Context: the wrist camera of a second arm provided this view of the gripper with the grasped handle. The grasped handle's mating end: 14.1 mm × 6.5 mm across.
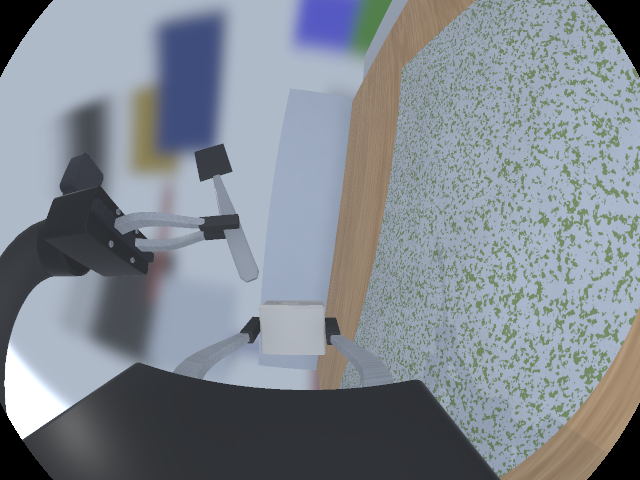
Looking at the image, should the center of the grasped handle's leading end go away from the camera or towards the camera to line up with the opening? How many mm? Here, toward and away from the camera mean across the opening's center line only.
Can't tell exactly from this view: probably between 0.0 mm and 16.0 mm away. A closer look or another angle would help.
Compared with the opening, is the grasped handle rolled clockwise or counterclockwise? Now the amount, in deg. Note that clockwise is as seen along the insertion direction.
16 deg counterclockwise
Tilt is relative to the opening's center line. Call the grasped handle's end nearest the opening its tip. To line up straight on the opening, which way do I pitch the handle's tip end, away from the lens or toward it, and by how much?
Away from the lens, 19°
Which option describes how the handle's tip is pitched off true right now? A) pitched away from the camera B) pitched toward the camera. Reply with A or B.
B
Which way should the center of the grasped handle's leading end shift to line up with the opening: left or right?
Right
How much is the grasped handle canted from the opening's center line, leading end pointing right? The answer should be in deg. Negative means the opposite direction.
22
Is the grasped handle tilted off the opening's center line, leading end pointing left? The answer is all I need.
No
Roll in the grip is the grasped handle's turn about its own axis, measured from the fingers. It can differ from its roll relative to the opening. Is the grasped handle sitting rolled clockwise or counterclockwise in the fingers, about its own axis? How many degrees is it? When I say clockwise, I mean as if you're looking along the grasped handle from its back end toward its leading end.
0 deg
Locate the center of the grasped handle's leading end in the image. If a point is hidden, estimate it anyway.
(251, 280)
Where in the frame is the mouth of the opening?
(289, 303)
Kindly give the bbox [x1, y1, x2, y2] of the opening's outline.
[277, 302, 301, 304]
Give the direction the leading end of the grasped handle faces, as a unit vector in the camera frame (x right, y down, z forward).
[0.45, 0.85, -0.29]
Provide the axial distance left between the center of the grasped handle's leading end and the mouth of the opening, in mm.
17.2
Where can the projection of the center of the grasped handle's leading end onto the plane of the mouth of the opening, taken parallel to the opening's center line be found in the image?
(252, 305)
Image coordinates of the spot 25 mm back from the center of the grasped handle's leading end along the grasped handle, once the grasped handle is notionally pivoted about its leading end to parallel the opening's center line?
(251, 243)
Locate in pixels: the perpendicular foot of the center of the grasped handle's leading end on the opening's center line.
(289, 279)
